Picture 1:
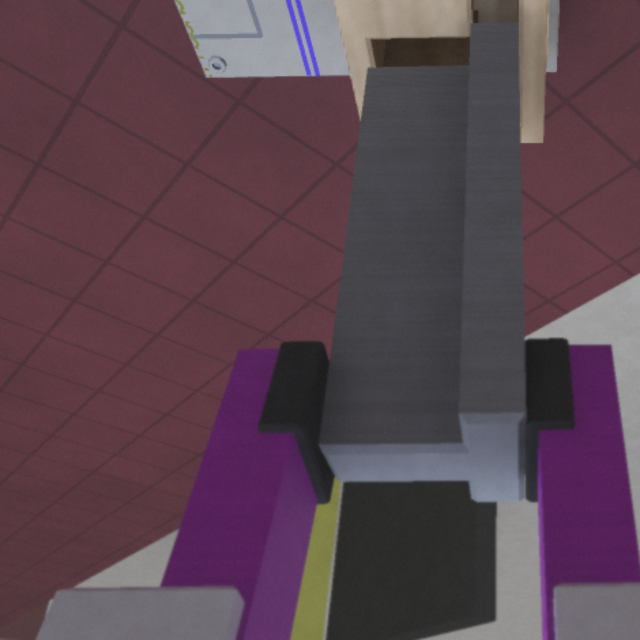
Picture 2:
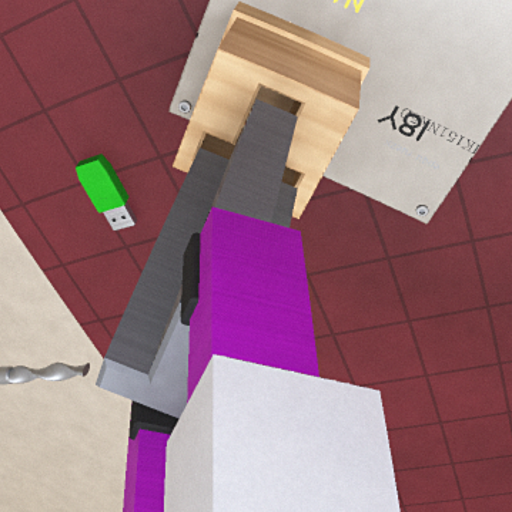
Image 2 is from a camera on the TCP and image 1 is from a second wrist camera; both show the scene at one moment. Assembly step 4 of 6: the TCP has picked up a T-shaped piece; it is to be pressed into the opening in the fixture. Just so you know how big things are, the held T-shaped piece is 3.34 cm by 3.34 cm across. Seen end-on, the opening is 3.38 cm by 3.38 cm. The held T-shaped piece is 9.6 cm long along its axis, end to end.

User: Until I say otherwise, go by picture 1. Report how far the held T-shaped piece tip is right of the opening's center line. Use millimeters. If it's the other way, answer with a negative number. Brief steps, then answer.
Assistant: Tip at (445, 88), opening at (446, 66)
Gap along the axis ≈ 7.5 mm
Pushed straight in, it lands at (446, 66)
Its miss has a component of 0.0 px right
Scale that way ≈ 4.29 px/mm
Offset = 0.0 / 4.29 = 0.0 mm
Final answer: 0.0
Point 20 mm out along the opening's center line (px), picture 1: (443, 126)
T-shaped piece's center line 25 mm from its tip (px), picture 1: (441, 166)
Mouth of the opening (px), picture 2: (261, 138)
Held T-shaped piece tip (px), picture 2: (257, 149)
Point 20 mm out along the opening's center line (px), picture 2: (250, 169)
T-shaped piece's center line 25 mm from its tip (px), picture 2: (243, 191)
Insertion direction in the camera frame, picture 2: [0.19, -0.69, 0.70]
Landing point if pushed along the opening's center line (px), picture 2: (261, 138)
